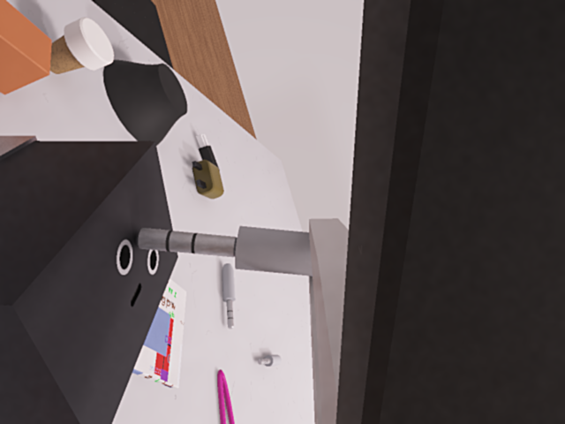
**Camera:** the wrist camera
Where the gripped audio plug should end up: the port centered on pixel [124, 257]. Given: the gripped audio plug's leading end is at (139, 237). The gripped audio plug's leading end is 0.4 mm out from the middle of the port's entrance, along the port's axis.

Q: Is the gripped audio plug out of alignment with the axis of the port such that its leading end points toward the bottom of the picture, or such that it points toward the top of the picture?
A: up
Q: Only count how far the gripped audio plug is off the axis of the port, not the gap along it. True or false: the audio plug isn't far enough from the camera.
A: False
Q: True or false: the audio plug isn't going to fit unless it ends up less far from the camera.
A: True
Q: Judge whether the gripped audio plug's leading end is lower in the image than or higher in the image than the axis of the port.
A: higher
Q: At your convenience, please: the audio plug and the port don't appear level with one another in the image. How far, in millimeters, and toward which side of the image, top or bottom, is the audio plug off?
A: Toward the top, 5.5 mm
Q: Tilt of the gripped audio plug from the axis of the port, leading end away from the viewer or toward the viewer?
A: toward
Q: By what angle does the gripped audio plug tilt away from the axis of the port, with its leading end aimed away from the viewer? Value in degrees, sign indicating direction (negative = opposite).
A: -2
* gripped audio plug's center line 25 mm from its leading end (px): (221, 245)
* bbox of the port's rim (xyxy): [119, 244, 130, 269]
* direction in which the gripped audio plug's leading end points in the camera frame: [-1.00, -0.10, -0.02]
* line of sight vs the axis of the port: 66 deg
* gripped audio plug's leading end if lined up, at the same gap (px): (126, 257)
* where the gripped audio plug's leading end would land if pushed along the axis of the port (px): (137, 237)
